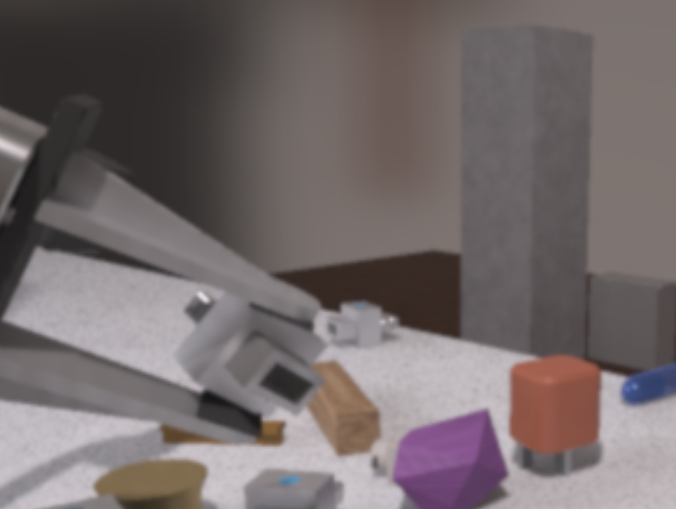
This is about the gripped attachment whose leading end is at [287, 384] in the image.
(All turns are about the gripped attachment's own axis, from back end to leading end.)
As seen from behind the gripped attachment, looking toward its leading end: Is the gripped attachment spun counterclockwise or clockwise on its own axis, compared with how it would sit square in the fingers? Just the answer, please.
counterclockwise

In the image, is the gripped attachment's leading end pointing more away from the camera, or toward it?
toward

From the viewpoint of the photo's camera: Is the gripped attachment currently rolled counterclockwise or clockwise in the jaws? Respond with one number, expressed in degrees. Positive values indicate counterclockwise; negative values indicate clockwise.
-16
